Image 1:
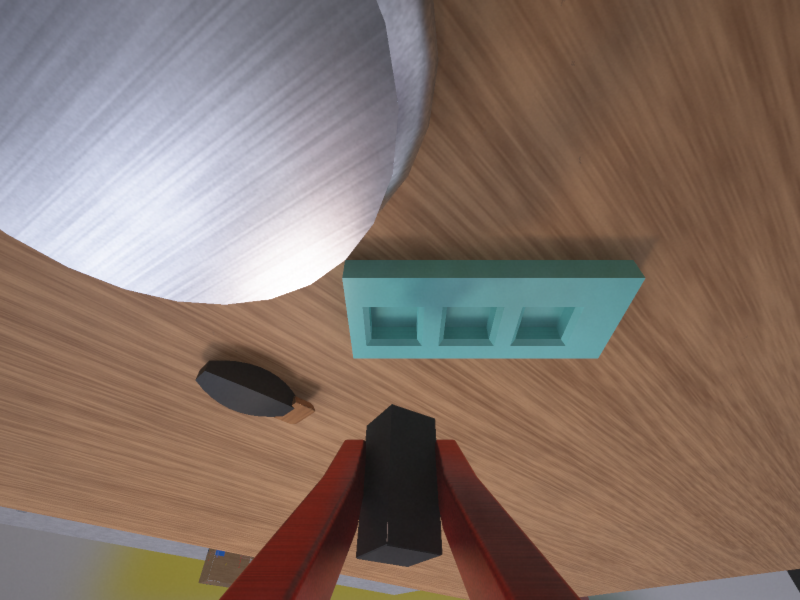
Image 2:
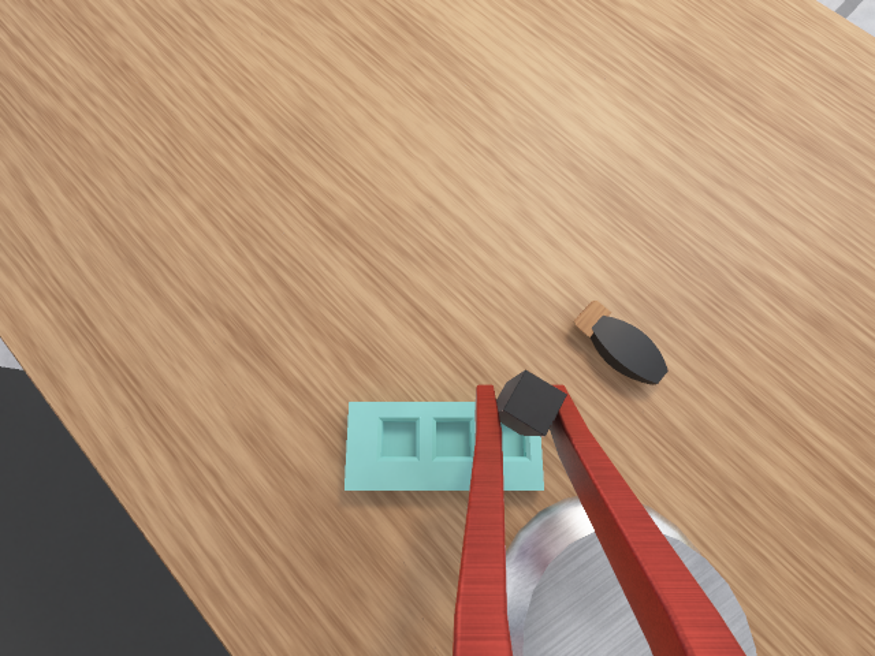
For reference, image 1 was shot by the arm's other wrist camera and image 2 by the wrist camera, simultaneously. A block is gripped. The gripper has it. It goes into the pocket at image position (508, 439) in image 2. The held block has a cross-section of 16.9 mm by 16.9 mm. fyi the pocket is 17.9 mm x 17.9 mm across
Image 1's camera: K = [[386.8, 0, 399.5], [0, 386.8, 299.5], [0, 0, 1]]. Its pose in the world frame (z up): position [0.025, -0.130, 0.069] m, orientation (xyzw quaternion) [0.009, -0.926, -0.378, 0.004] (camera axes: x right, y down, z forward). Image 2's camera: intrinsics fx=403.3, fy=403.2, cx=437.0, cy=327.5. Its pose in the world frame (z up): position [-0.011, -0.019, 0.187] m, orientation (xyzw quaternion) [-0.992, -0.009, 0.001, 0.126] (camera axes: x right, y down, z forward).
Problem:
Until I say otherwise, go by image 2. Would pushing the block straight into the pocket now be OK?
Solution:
No. Roll the block 32° counterclockwise, as seen from its tail end. Shift the block 0.0024 m right and 0.0136 m down in the image. Then push it straight in.
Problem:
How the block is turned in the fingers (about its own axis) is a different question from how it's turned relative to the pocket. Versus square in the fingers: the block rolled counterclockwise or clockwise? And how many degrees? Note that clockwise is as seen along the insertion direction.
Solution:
32° clockwise
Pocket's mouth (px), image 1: (393, 327)
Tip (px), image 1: (400, 421)
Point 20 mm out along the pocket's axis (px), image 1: (393, 372)
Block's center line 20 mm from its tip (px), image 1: (399, 482)
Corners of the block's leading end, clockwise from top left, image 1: (366, 424), (391, 403), (435, 417), (408, 437)
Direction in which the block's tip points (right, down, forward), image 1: [0.02, -0.70, 0.71]
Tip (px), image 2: (513, 408)
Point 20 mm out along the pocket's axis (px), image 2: (516, 439)
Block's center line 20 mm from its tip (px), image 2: (523, 405)
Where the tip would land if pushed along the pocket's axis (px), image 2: (502, 411)
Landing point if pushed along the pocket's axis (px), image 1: (400, 350)
